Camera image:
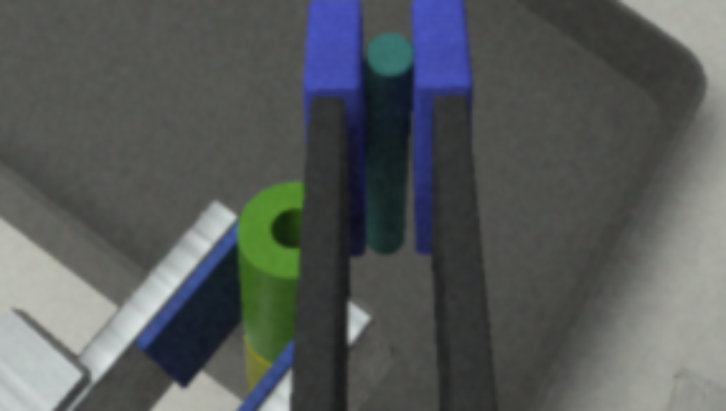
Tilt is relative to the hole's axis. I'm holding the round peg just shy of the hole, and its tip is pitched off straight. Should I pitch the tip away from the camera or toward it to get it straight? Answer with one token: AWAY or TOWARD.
TOWARD

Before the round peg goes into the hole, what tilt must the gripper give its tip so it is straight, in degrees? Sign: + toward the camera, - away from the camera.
+11.0°

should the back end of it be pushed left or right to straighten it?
right

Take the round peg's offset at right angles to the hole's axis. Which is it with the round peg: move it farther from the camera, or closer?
Move it farther from the camera, 3.3 mm.

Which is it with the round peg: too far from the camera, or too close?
Too close to the camera, 3.3 mm.

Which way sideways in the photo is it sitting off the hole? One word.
right

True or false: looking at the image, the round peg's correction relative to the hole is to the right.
False

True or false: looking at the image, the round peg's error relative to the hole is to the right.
True
